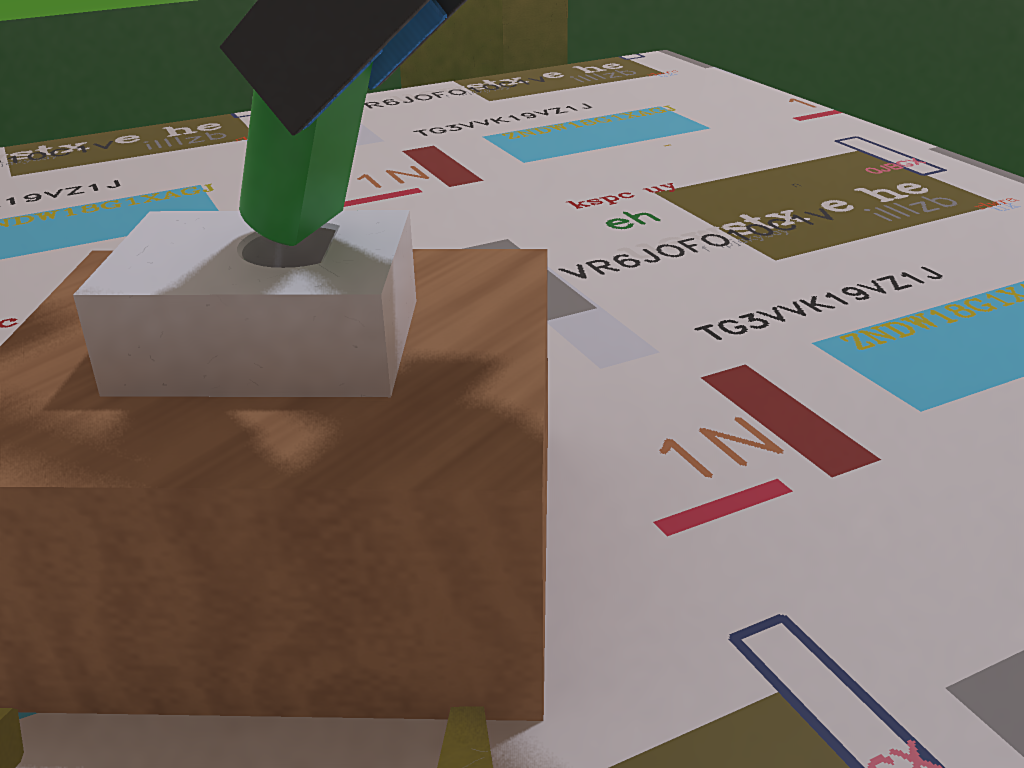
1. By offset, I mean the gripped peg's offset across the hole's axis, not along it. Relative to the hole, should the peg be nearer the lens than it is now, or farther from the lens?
Nearer
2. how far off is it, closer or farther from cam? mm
farther, 1 mm
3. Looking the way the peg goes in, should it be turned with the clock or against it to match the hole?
Against it
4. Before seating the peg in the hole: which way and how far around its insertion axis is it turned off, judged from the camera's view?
clockwise 21°
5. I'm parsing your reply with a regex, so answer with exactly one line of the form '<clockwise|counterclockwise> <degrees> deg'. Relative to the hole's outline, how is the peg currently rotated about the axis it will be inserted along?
clockwise 21 deg
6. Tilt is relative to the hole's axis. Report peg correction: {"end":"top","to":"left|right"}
{"end":"top","to":"left"}
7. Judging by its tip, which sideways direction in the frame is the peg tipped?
Left
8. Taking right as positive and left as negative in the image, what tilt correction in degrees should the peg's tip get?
14°
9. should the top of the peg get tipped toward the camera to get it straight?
no
